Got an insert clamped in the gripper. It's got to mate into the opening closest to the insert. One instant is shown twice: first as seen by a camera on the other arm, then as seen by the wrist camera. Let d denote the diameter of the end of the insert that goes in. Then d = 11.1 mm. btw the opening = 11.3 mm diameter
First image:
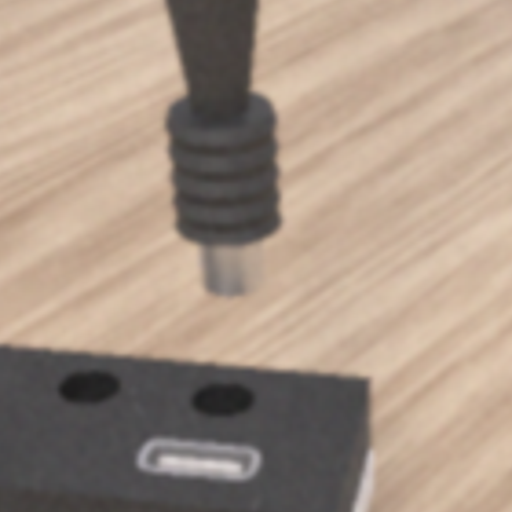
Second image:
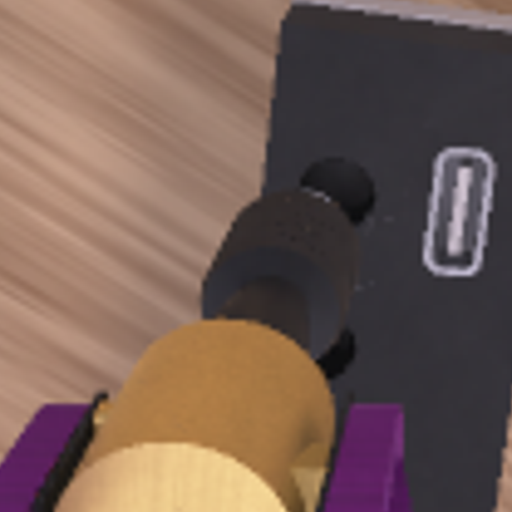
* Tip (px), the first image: [232, 281]
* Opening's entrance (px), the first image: [223, 398]
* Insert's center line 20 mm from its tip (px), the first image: [224, 165]
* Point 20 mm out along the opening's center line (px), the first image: [216, 297]
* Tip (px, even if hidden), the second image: [304, 226]
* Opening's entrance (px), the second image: [336, 195]
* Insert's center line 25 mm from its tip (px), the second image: [276, 297]
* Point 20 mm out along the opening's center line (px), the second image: [321, 240]
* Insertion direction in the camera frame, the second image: [-0.02, -0.25, 0.97]
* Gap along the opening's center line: 22 mm
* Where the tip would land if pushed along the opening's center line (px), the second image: [322, 178]
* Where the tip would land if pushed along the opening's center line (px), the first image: [239, 392]

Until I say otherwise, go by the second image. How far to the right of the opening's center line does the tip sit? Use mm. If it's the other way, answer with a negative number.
-3

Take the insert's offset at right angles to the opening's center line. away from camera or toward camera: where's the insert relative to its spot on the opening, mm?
toward camera, 2 mm
